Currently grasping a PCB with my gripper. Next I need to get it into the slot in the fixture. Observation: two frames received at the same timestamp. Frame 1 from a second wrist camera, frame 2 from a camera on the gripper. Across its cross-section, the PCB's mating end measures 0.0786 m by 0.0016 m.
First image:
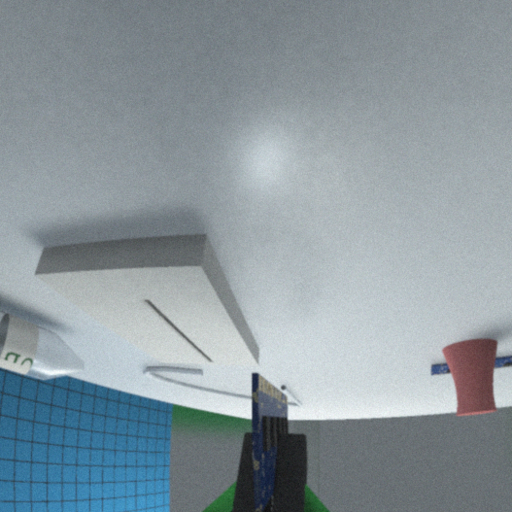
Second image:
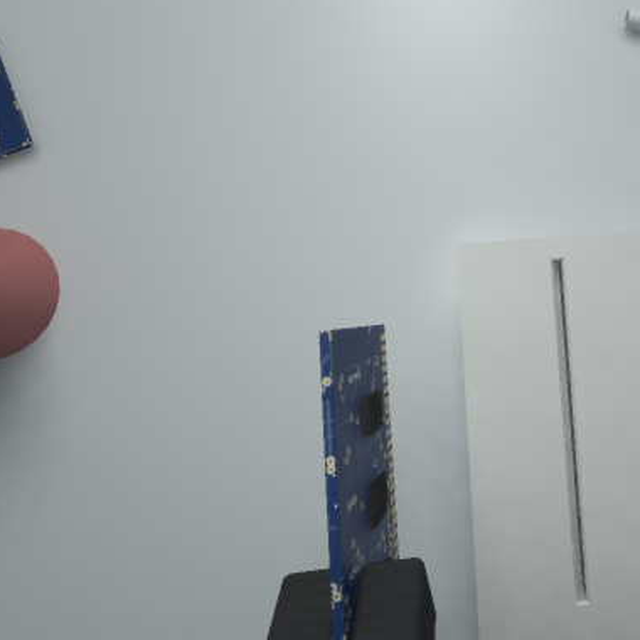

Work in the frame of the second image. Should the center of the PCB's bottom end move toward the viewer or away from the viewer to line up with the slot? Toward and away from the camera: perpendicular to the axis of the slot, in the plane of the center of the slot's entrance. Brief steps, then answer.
The second image: leading end at (393, 531), slot at (569, 426)
The first image: leading end at (275, 388), slot at (186, 339)
Let g be the gap along the axis, d the offset away from the second image's camera, and s the offset to the right in the second image
s ≈ -38.5 mm
In the second image it looks -1.8 mm out along the axis: 0.31 g + 0.83 d + 0.45 s = -1.8
In the first image it looks 12.9 mm out along the axis: 0.96 g - 0.25 d + 0.1 s = 12.9
Solving: g = 20.3 mm, d = 11.1 mm
So: toward

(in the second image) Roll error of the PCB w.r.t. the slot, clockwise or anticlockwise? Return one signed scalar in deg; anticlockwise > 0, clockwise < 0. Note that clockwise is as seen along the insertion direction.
2

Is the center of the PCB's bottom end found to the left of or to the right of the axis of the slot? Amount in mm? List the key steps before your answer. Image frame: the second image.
Leading end at (393, 531), slot at (569, 426)
Gap along the axis ≈ 20.2 mm
Pushed straight in, it lands at (408, 488)
Its miss has a component of 164.3 px to the left
Scale that way ≈ 4.26 px/mm
Offset = 164.3 / 4.26 = 38.6 mm
So: 38.6 mm left

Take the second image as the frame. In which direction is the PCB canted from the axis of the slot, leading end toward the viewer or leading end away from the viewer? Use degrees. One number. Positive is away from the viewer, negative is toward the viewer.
3
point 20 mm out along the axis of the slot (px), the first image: (181, 388)
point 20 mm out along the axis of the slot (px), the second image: (587, 455)
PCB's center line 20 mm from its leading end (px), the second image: (365, 588)
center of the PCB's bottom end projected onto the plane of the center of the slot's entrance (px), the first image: (277, 332)

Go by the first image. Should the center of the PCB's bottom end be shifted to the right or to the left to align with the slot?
left

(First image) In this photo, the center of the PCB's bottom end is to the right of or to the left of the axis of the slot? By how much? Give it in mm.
34.9 mm right

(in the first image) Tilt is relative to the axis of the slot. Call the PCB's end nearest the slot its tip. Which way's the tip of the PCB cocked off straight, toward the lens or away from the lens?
Toward
